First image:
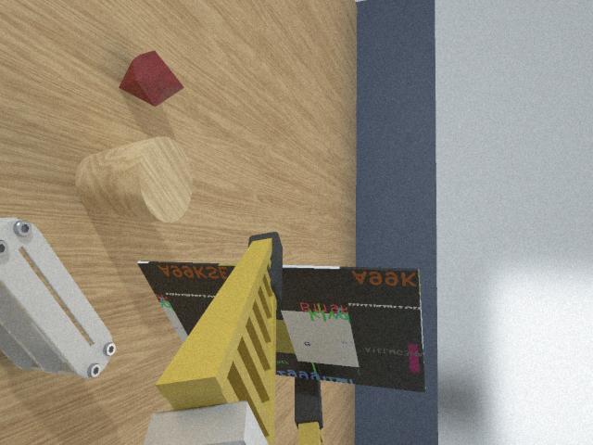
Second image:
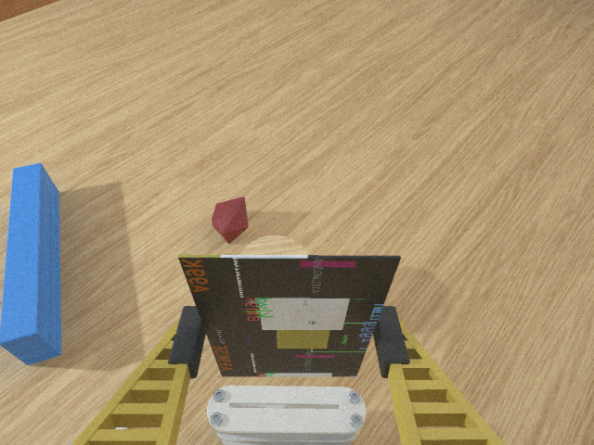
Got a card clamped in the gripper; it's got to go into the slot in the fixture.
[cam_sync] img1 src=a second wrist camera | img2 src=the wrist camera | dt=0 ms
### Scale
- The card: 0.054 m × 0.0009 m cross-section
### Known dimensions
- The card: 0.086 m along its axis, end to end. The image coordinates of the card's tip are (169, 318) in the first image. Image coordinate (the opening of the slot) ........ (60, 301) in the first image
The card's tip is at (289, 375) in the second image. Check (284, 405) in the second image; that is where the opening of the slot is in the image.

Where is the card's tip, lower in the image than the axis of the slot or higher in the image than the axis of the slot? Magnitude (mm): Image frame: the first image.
Lower, 3.1 mm
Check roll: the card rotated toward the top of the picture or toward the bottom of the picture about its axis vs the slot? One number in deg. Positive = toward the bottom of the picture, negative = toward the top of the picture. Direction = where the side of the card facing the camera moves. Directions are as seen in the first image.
1
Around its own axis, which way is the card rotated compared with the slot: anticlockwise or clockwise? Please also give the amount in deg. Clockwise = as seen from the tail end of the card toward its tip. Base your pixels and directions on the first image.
Anticlockwise, 1°
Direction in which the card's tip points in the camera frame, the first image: [-0.94, 0.01, 0.33]
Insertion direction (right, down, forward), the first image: [-0.94, 0.01, 0.33]
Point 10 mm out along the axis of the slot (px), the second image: (284, 400)
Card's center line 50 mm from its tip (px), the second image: (289, 321)
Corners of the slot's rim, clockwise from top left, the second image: (230, 403), (338, 404), (338, 408), (229, 407)
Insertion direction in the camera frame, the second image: [-0.02, 0.62, 0.78]
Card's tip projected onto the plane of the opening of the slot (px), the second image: (289, 410)
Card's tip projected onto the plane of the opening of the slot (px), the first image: (60, 309)
